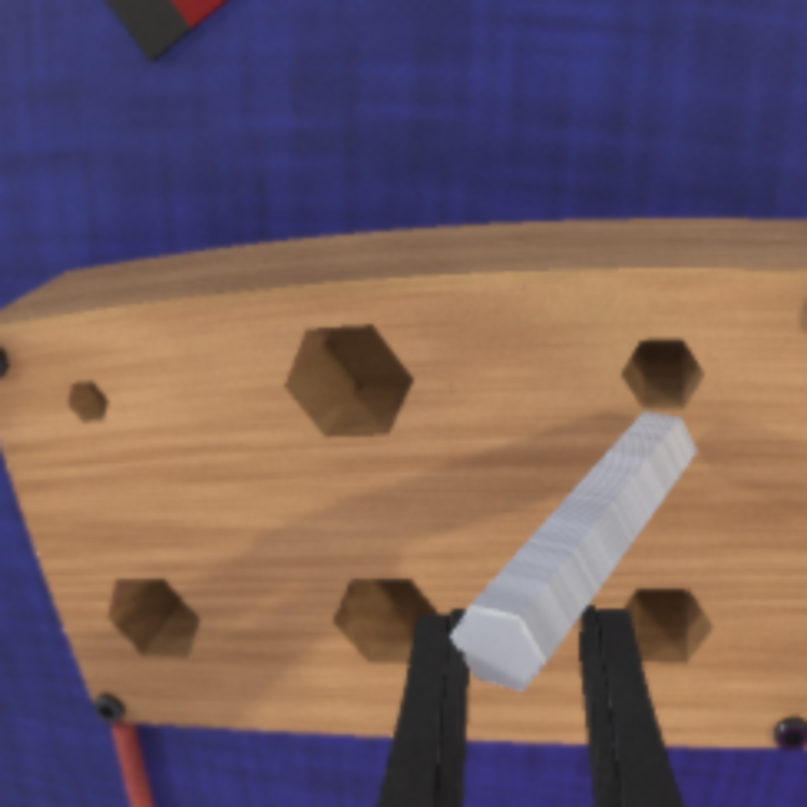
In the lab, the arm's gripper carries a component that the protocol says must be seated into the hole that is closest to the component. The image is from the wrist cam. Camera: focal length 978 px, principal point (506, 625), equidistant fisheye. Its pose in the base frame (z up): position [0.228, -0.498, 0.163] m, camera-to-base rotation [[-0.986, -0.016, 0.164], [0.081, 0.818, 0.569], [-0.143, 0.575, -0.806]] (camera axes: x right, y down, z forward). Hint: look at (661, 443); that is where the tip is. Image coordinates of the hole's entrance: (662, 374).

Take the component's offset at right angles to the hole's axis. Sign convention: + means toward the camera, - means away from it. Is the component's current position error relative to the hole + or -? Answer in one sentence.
The error is -.

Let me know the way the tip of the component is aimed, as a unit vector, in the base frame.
[-0.30, 0.02, -0.95]

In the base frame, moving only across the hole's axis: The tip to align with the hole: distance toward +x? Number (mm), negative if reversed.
-0.2

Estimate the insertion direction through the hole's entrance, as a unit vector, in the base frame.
[0.00, 0.00, -1.00]

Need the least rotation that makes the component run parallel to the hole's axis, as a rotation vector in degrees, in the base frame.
[-1, -17, 0]

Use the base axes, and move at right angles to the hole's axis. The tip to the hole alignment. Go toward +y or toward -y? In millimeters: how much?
7.1 mm -y

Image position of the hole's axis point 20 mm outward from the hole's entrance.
(662, 433)

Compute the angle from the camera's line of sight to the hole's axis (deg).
20

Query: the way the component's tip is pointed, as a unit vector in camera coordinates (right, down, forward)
[0.43, -0.53, 0.73]

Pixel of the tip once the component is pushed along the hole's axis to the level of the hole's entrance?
(662, 421)
